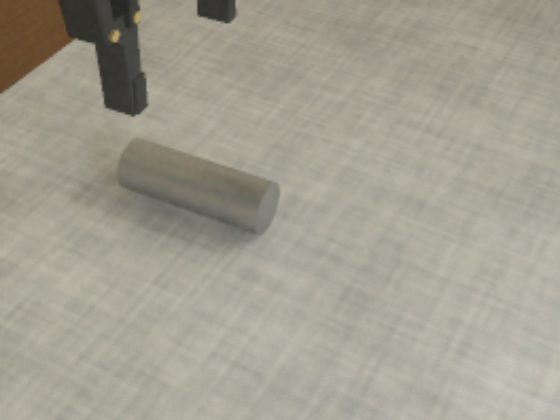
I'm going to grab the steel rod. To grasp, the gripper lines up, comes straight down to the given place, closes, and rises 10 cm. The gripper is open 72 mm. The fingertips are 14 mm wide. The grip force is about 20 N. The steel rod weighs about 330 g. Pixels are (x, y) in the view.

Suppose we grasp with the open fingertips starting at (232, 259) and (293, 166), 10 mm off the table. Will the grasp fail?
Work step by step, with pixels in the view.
Way in: clear.
The fingers overlap it by 16 mm from their tips.
Width at the pads: 26 mm
Once gripped, the pads press on it head-on.
Weight: about 330 g
Center of mass: (197, 185), 36 mm horizontally from the middle of where it's gripped
The pads can hold that.
Answer: No.
